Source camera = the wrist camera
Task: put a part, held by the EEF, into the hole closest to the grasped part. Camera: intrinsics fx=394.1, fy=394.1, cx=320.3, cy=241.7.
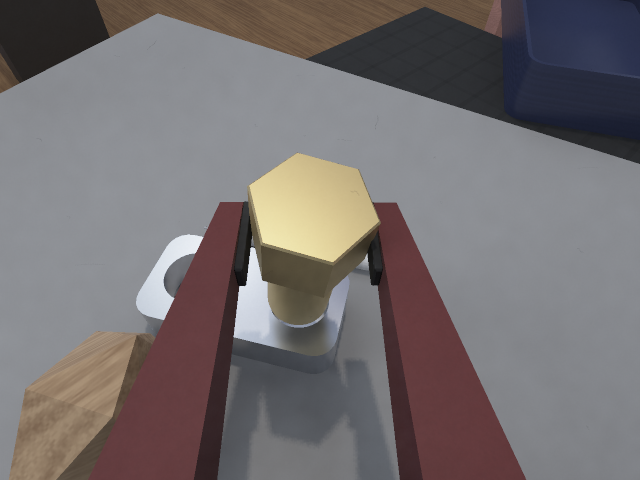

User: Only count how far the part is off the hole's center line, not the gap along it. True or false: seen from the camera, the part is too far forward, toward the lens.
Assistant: True

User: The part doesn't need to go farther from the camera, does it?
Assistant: Yes, it does.

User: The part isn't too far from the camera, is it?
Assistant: No, it isn't.

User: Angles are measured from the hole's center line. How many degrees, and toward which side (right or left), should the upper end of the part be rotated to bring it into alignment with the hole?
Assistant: 5° to the left

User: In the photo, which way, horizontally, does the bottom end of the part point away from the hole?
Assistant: Left

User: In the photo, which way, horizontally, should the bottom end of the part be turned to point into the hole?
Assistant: Right

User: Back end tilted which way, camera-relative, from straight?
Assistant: Toward the camera.

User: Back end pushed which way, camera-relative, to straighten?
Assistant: Away from the camera.

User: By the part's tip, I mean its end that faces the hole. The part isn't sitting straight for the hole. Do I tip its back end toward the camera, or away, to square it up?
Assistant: Away
